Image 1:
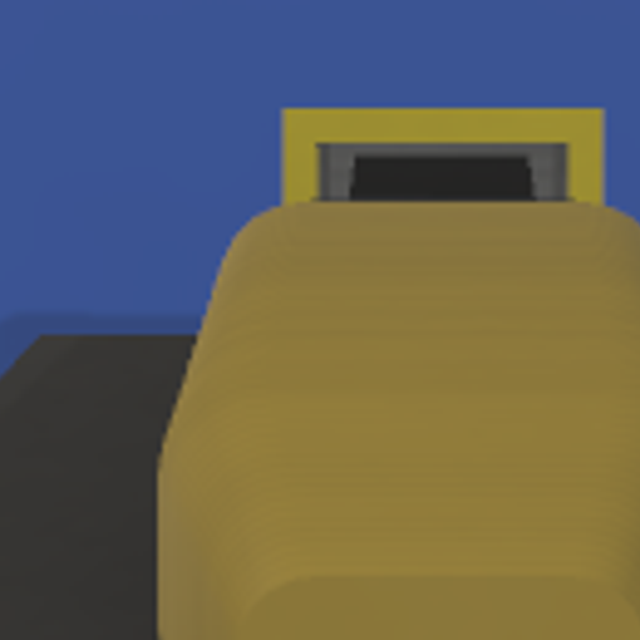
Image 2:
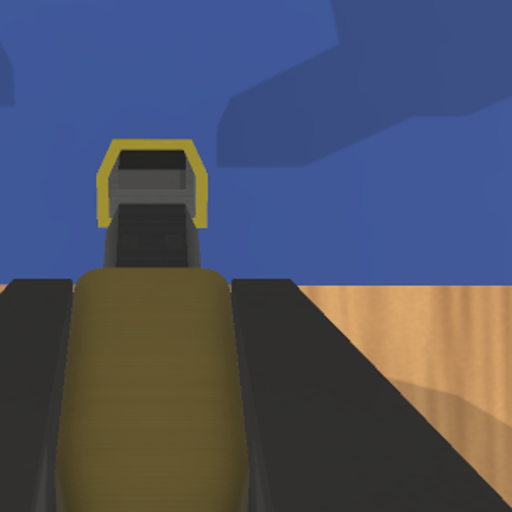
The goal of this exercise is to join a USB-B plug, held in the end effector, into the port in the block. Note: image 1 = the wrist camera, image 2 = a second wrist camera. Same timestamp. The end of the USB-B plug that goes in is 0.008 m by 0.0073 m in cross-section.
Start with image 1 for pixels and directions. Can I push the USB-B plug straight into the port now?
Yes. It's lined up and straight, so push it straight in.
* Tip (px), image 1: (443, 319)
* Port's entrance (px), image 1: (442, 256)
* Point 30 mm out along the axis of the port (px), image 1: (445, 543)
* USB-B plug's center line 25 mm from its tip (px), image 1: (443, 601)
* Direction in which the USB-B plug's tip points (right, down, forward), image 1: [0.00, -0.03, 1.00]
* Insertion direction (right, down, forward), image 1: [0.00, -0.02, 1.00]
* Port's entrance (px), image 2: (152, 184)
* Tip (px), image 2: (152, 237)
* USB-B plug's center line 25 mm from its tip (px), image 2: (152, 462)
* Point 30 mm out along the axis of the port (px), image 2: (151, 422)
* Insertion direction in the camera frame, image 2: [0.00, -0.42, 0.91]
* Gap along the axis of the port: 8.6 mm
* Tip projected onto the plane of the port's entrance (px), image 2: (152, 184)
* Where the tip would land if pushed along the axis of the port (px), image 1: (442, 256)
